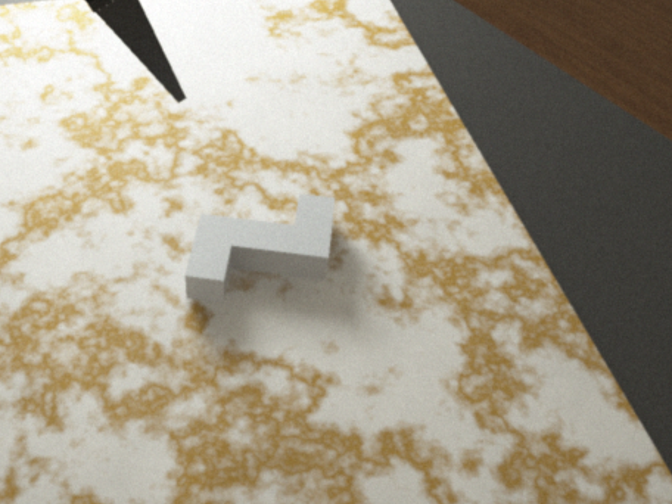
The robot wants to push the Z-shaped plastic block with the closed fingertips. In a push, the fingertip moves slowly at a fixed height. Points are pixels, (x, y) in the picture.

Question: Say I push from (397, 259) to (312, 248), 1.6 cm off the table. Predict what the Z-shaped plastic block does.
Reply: It slides along with almost no turn.
